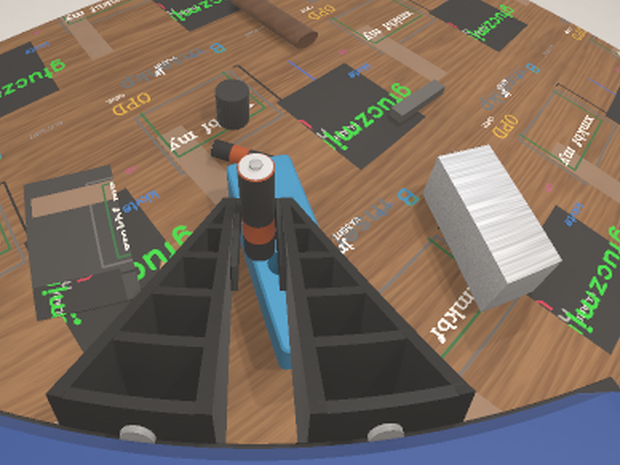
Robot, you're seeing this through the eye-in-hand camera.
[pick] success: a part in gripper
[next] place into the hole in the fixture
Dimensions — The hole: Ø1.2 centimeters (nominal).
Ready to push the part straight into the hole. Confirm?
No. Swing the part's rear end 2° to the near side, pivoting on its bottom. Shift the part 8.3 mm right and 14.1 mm to the far side. Then slide it straight in.

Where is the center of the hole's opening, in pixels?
(281, 263)

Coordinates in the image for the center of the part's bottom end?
(259, 249)

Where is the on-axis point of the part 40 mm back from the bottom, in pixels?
(256, 175)

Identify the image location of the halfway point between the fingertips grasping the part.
(258, 209)

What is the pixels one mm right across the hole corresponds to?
2.4

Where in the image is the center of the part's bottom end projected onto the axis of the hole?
(285, 216)

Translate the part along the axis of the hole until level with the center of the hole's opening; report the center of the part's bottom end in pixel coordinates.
(260, 292)

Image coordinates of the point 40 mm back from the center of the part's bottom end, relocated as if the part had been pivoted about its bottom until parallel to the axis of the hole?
(259, 179)

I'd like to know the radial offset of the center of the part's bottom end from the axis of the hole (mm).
16.3 mm
